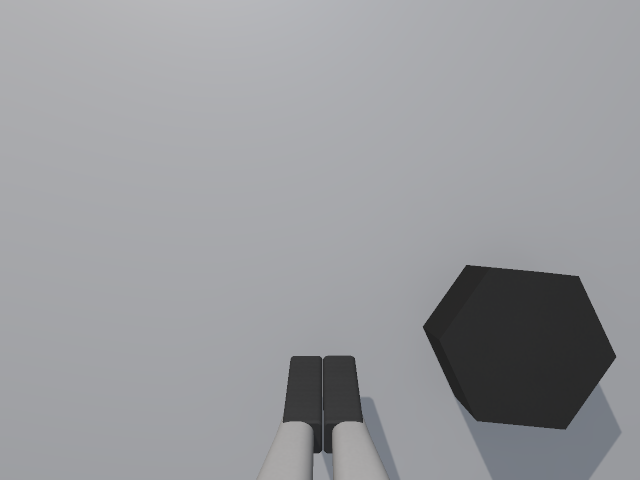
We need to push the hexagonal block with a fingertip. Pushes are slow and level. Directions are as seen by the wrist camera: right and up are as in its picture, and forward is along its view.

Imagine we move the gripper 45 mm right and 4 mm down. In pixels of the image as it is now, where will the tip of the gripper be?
(473, 381)

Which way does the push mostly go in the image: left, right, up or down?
right

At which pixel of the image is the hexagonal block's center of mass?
(511, 340)

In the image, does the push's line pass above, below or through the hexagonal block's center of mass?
Below it

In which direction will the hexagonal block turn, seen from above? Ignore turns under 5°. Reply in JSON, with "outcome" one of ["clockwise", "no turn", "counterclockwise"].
{"outcome": "counterclockwise"}
